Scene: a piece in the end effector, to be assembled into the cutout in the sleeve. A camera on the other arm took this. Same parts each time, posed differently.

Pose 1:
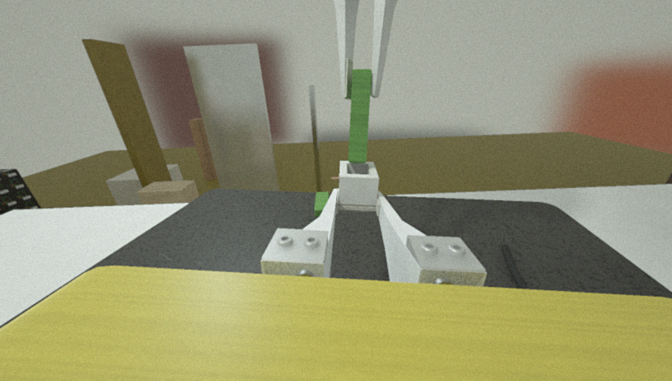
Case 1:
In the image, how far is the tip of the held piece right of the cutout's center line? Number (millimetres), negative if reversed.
-1.1

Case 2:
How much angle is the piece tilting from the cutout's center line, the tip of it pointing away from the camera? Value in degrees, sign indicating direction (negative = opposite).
-14

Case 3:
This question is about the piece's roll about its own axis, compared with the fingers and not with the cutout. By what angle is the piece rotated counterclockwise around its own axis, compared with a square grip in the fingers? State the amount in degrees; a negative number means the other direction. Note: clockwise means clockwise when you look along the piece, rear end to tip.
+27

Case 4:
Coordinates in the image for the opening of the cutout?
(358, 168)

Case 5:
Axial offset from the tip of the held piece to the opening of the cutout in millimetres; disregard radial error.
2.2 mm

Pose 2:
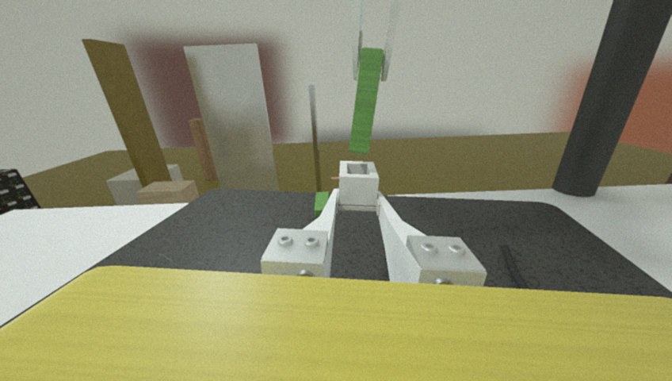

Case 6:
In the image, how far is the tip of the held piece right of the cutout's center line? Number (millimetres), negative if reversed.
0.0

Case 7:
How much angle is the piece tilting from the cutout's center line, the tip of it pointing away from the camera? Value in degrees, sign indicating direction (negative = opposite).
-9

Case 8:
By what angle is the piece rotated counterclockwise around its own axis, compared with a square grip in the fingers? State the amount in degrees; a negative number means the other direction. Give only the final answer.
0

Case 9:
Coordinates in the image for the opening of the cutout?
(358, 168)

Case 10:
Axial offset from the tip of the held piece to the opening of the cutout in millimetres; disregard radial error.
11.3 mm

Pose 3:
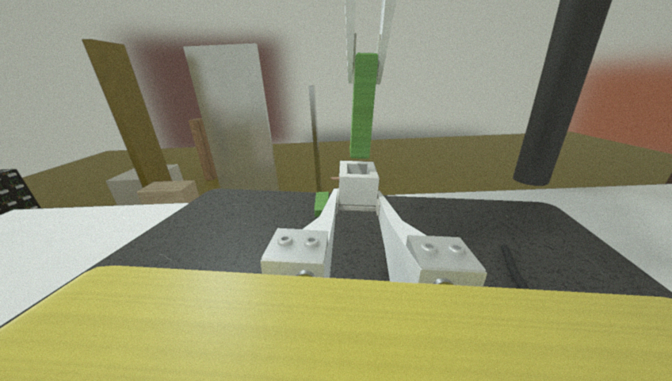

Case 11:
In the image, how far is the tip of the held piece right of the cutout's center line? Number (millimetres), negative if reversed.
0.0

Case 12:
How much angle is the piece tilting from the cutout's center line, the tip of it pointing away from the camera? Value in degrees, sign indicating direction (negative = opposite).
0

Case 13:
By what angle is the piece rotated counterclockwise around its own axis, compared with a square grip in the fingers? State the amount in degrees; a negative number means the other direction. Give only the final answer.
0

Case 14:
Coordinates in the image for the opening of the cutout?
(358, 168)

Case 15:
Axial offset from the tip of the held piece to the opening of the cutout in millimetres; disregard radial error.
9.0 mm

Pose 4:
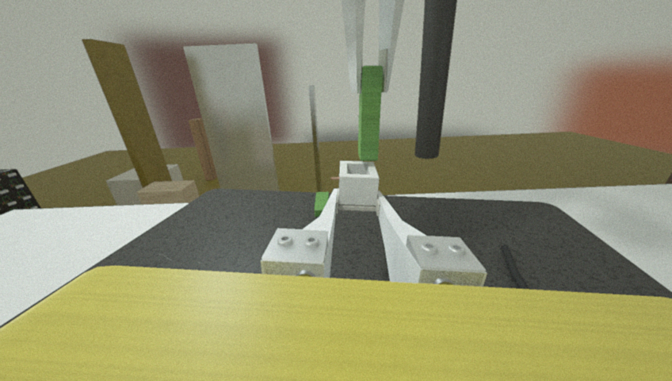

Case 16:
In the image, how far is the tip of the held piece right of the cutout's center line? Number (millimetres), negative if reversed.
+5.5

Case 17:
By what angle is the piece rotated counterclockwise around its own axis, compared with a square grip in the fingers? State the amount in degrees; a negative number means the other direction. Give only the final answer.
-26

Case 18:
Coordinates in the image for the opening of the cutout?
(358, 168)

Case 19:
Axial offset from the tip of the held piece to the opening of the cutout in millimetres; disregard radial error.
4.1 mm

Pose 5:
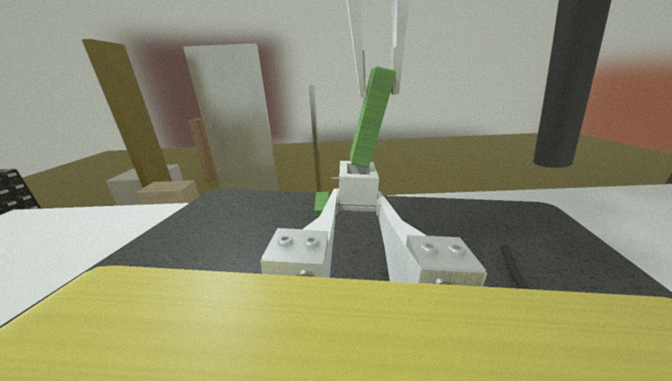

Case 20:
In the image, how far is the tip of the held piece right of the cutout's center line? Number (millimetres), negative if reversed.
+0.1

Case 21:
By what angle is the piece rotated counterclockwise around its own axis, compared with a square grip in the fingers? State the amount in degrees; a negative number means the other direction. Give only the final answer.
+1

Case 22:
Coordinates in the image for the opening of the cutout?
(358, 168)

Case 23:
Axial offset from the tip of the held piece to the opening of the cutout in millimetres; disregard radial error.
3.4 mm

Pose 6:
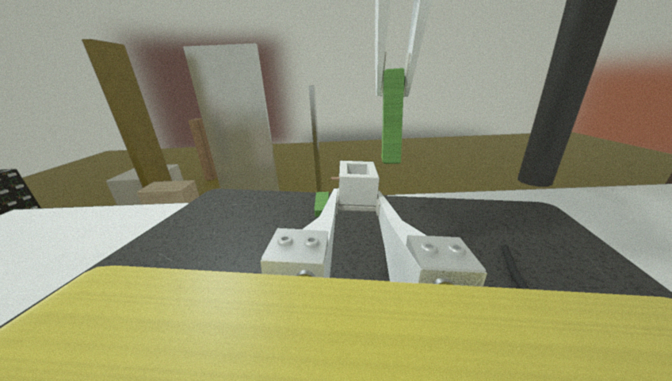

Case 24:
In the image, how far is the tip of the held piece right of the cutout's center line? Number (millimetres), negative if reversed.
+20.5

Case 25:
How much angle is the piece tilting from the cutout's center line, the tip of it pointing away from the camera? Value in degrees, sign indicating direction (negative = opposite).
-6

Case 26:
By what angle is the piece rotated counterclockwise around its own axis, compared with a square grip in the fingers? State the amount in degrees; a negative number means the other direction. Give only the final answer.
-7

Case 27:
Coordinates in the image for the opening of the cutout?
(358, 168)

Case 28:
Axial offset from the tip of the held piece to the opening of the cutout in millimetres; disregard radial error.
2.8 mm

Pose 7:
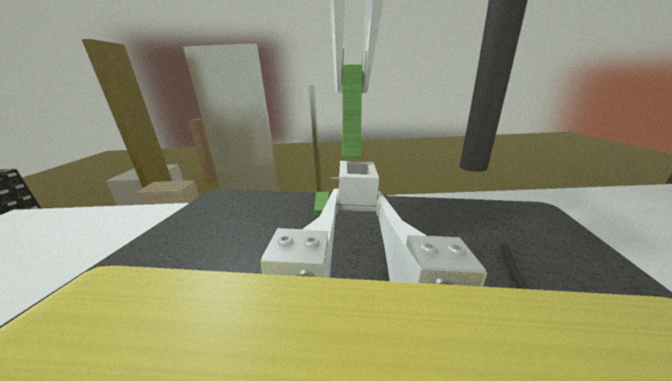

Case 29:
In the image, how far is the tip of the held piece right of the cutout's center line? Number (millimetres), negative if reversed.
-5.1

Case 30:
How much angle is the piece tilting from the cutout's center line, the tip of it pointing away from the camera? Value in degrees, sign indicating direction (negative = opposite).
-10

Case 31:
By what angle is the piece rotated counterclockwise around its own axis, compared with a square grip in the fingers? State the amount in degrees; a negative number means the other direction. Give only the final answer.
-9

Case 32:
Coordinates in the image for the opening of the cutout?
(358, 168)

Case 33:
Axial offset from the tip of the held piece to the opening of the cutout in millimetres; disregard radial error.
4.4 mm

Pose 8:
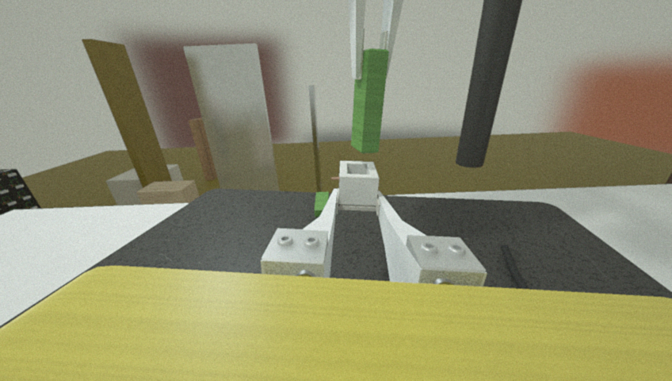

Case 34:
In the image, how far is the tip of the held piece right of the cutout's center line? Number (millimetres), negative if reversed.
+3.0

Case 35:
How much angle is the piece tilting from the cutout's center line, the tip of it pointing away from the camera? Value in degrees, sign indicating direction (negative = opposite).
0

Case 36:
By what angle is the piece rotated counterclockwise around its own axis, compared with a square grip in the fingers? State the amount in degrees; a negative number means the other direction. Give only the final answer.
+3

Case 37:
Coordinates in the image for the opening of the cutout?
(358, 168)

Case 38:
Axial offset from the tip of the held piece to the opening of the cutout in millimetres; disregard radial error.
11.3 mm
